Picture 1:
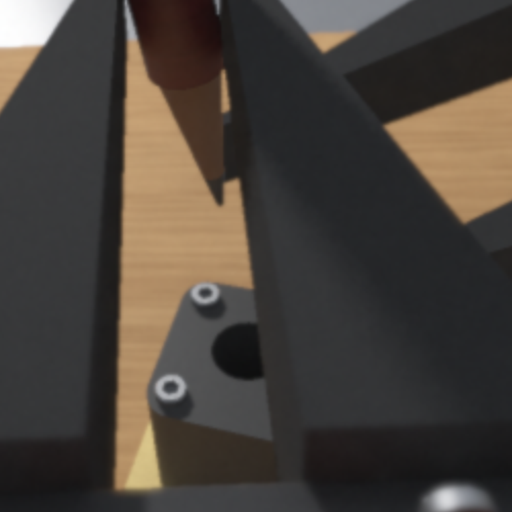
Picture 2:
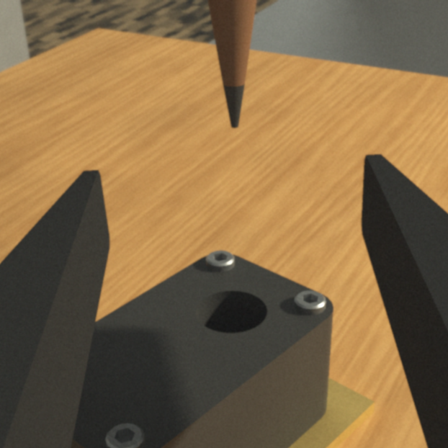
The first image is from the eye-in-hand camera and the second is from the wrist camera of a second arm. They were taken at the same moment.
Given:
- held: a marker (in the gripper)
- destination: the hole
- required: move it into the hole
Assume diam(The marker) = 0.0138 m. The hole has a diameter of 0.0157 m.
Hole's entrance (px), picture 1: (247, 350)
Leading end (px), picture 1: (220, 203)
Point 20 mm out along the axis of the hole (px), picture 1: (243, 283)
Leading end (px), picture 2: (234, 127)
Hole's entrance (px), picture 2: (231, 311)
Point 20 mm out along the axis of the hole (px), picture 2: (229, 232)
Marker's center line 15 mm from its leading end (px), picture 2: (233, 47)
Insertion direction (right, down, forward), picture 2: [0.03, 0.83, 0.55]
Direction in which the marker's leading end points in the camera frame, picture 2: [0.03, 0.90, 0.44]
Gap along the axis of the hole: 41.6 mm
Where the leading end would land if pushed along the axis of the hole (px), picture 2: (237, 302)
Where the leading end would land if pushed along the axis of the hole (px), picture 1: (231, 351)

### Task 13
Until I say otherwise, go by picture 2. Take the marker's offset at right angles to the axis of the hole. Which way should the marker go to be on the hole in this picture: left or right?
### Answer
left

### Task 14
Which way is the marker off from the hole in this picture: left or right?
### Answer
right

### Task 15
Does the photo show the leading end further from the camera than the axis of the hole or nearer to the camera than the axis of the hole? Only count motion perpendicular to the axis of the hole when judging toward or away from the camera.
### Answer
Further

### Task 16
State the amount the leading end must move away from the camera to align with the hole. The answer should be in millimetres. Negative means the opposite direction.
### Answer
-3.2

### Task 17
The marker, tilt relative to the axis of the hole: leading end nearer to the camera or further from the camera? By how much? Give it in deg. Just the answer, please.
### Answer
Nearer, 7°

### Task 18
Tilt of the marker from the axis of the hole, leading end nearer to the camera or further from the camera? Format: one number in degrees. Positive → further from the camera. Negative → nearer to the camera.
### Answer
-7
